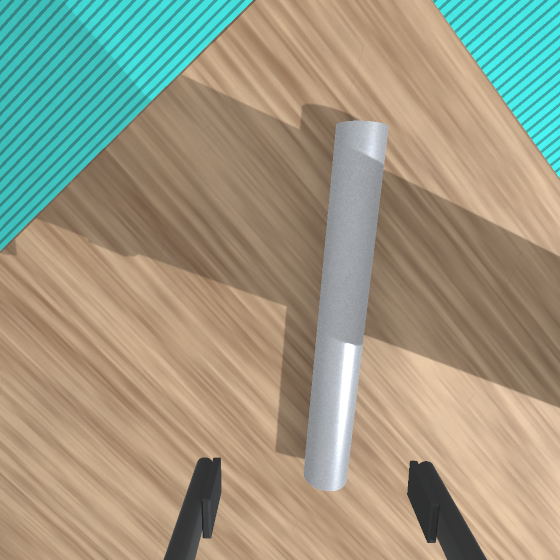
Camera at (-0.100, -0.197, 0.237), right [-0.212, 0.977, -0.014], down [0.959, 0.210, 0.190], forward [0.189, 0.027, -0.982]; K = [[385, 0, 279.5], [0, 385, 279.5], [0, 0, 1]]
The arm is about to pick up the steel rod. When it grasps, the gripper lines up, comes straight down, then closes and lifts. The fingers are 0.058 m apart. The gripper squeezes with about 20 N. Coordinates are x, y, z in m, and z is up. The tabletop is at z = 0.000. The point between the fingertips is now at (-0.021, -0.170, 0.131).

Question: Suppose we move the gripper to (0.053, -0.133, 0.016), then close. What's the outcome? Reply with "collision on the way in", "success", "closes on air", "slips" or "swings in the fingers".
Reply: swings in the fingers
